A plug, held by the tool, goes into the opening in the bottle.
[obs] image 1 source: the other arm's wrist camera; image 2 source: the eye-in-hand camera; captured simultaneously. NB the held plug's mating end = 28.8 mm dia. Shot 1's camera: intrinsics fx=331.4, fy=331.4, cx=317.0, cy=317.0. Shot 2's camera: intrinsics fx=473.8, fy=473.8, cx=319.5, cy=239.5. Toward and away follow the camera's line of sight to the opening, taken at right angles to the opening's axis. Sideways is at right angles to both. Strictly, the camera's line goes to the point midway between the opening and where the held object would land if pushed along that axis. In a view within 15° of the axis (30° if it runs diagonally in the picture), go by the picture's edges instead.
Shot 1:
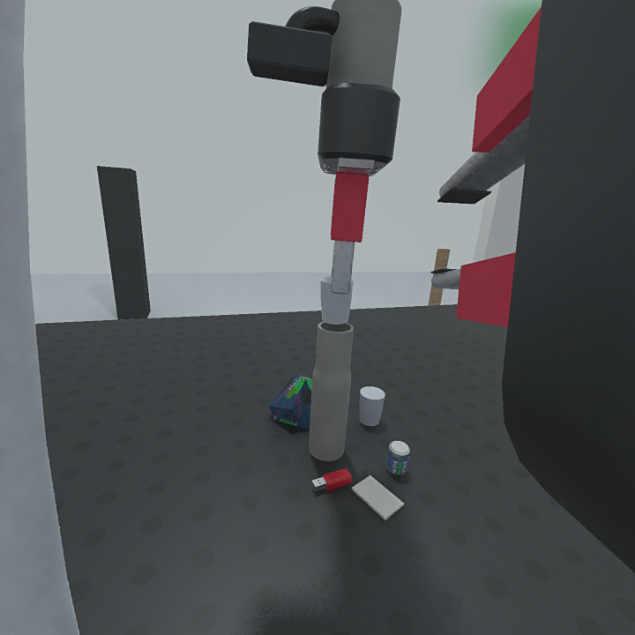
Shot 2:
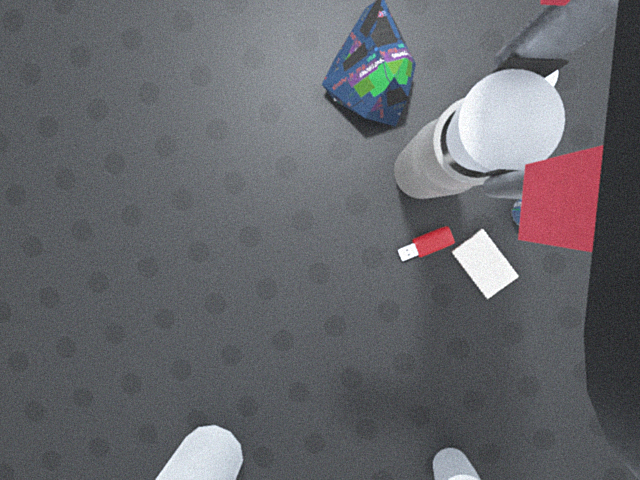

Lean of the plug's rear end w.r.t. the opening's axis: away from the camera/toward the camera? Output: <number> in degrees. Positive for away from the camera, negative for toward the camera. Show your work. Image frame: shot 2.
If it were straight, the plug would be seen about 17° from end-on
It's seen about 14° from end-on
Its rear end leans 17 - 14 = 3° toward the camera, so its leading end points away from the camera
Answer: -3
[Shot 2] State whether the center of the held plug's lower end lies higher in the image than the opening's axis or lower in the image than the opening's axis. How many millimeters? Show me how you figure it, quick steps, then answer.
Leading end at (480, 137), opening at (478, 140)
Gap along the axis ≈ 6.7 mm
Pushed straight in, it lands at (475, 139)
Its miss has a component of 1.6 px up in the image
Scale that way ≈ 2.53 px/mm
Offset = 1.6 / 2.53 = 0.6 mm
Answer: Higher, 0.6 mm
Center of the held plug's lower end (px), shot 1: (335, 319)
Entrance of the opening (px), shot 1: (335, 326)
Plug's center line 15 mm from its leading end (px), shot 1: (335, 304)
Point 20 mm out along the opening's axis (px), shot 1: (337, 306)
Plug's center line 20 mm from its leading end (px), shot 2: (494, 130)
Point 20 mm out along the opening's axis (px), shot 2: (493, 131)
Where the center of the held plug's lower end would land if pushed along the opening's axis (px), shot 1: (334, 326)
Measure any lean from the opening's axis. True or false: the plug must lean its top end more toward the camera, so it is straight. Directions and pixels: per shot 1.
False
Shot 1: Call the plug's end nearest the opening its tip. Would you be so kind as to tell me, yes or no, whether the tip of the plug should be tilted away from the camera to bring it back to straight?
No
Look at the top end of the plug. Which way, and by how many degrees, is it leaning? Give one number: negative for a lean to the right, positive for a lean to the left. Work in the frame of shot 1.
+2°
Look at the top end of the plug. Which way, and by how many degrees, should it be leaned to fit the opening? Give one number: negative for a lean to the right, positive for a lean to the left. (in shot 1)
-2°
